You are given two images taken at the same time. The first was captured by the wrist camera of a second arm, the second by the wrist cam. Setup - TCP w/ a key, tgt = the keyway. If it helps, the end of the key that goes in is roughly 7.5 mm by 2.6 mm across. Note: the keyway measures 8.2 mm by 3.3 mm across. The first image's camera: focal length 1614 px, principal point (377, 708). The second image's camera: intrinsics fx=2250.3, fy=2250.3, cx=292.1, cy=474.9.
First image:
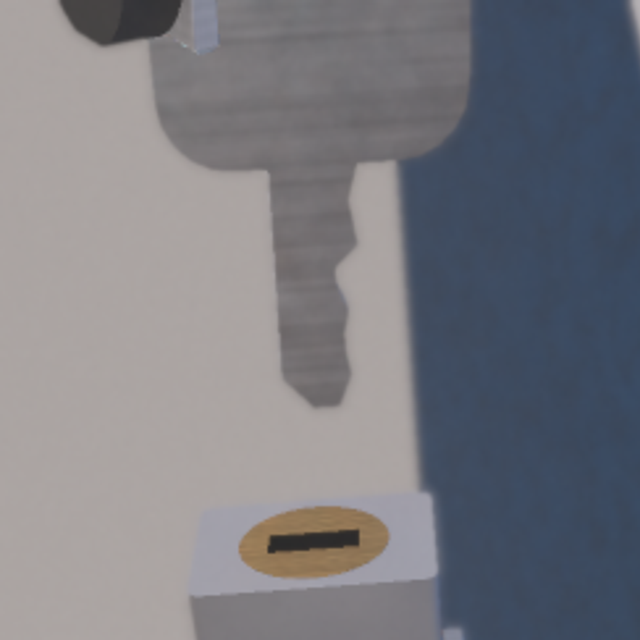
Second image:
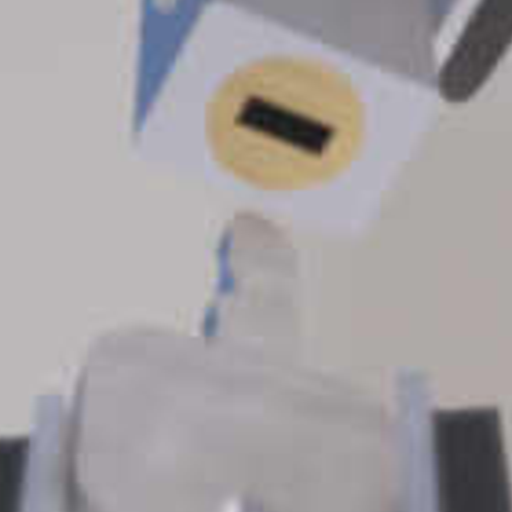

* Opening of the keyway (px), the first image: (313, 541)
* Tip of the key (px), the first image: (326, 400)
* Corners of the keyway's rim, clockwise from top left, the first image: (269, 536), (359, 529), (359, 546), (267, 553)
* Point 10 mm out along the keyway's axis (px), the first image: (301, 438)
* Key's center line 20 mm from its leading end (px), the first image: (315, 172)
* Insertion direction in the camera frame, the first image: [0.08, 0.83, 0.55]
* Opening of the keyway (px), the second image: (285, 125)
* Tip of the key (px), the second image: (248, 225)
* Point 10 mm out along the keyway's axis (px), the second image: (287, 195)
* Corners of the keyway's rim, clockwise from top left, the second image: (250, 92), (338, 128), (320, 157), (232, 122)
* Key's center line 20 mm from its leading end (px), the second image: (244, 365)
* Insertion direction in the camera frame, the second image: [-0.02, -0.68, 0.73]
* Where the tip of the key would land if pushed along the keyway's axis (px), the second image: (248, 139)
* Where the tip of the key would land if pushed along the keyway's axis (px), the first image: (339, 526)
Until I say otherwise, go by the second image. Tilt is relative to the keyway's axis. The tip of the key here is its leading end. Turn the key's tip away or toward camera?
toward
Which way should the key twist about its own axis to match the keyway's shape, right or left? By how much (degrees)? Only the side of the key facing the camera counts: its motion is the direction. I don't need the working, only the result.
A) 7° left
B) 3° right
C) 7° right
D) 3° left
C
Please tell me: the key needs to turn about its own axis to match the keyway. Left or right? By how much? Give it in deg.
7° right
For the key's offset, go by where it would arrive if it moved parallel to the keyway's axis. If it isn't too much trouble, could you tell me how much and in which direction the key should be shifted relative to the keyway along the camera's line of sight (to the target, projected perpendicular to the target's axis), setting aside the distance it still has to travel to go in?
1.3 mm toward the camera
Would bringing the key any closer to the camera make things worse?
No
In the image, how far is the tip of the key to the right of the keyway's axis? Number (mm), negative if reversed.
-3.2
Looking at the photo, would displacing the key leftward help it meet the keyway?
No
